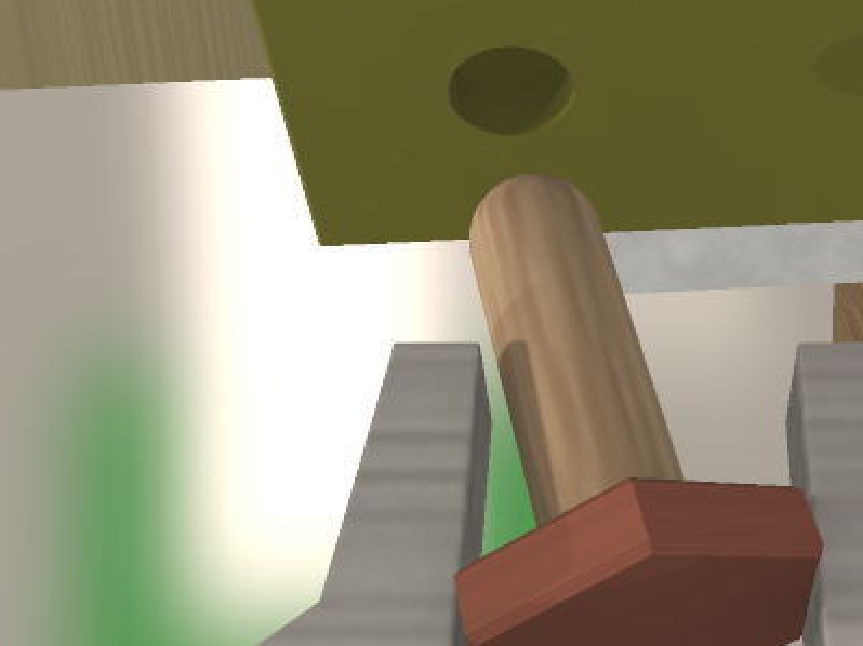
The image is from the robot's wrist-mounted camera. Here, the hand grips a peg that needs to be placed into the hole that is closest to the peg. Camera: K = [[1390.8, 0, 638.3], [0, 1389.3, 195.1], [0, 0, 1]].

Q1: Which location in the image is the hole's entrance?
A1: (511, 92)
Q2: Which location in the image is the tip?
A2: (522, 192)
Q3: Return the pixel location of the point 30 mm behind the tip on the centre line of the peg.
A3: (640, 606)
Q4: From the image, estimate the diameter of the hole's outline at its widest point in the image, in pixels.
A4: 126 px
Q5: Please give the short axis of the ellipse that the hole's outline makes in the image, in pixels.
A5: 88 px
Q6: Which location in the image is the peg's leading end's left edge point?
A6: (492, 196)
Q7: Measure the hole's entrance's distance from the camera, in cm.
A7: 10.0 cm
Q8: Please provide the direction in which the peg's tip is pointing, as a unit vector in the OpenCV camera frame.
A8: [-0.26, -0.73, 0.63]
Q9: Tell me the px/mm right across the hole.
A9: 14.1
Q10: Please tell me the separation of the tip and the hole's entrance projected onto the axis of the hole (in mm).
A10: 9.7 mm
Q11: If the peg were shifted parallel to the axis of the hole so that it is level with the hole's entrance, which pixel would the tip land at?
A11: (520, 88)
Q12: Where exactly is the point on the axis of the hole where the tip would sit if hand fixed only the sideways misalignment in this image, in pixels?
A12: (512, 196)
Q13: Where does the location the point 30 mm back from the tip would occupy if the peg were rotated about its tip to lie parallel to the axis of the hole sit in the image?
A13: (526, 626)
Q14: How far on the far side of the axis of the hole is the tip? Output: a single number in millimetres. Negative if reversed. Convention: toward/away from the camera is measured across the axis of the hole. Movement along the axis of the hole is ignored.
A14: -0.4
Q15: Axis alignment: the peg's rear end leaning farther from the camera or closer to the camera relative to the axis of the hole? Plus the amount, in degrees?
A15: Closer, 1.1°
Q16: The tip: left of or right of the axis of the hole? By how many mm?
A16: Right, 0.7 mm
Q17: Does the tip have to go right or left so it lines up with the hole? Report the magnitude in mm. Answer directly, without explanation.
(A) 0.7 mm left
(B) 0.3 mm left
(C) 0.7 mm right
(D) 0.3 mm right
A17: A
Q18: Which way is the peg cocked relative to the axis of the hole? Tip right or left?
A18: Left
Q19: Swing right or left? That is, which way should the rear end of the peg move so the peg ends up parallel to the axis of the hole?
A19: Left
